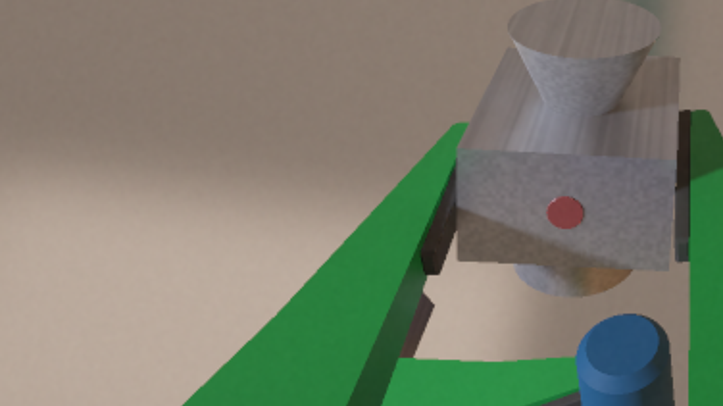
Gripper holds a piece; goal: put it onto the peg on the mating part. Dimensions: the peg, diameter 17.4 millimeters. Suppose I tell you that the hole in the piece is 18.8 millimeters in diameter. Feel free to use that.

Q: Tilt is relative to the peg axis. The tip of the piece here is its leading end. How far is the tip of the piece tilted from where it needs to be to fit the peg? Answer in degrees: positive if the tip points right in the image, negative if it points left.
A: -8°
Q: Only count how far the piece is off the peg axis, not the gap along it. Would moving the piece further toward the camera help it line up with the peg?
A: Yes
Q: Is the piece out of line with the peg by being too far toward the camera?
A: No
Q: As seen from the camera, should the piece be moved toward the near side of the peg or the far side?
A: near
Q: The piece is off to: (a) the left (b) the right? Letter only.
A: a
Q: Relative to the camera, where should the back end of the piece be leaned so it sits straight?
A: Toward the camera
